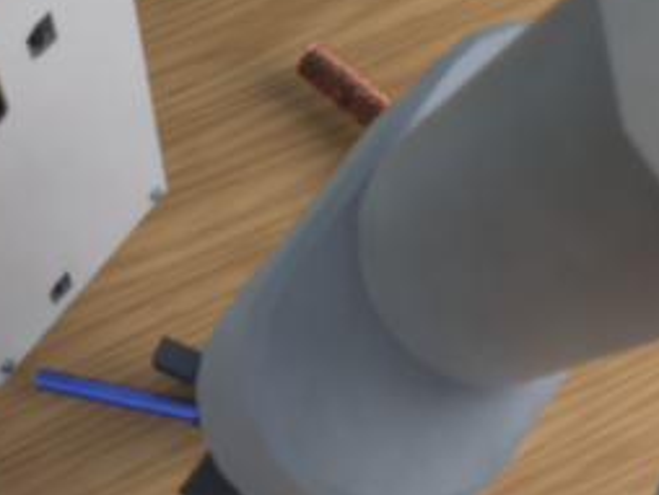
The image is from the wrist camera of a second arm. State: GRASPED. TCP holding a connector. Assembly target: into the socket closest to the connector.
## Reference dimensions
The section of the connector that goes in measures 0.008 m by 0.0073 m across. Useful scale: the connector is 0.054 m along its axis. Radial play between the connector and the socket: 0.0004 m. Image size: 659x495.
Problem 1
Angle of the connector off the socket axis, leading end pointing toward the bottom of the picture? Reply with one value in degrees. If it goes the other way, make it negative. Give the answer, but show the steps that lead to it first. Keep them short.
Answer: Leading end at (158, 353)
10 mm back along its center line: (193, 368)
If it were straight, that would be at (189, 373)
The difference has a component of 6.1 px toward the top of the picture
At about 3.9 px/mm, that's 6.1 / 3.9 = 1.6 mm
Its tail end leans asin(1.6 / 10) = 9° that way, so its leading end points toward the bottom of the picture
=> 9
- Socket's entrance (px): (60, 289)
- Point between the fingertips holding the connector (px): (239, 390)
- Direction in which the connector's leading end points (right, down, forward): [-0.91, -0.40, 0.13]
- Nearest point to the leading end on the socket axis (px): (158, 352)
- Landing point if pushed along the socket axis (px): (60, 289)
